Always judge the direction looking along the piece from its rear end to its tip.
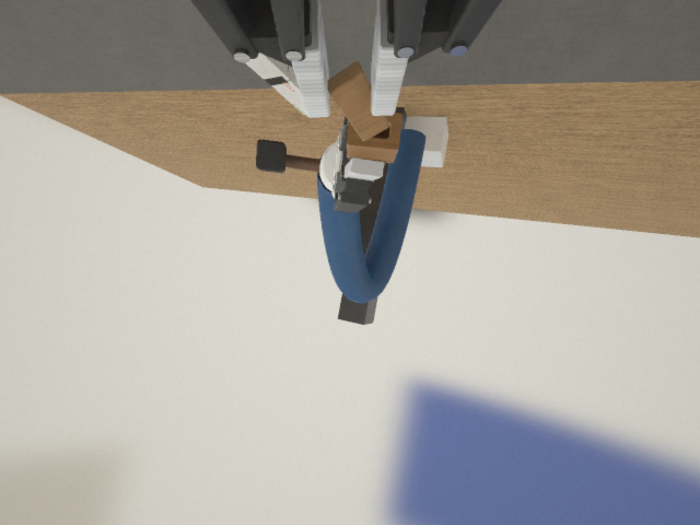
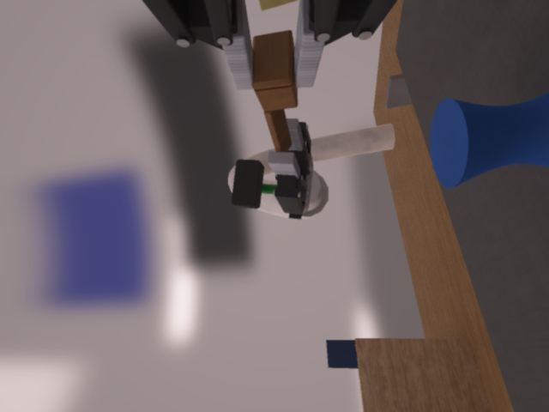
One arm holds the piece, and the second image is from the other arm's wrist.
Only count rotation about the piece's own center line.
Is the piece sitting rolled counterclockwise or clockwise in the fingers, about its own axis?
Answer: counterclockwise
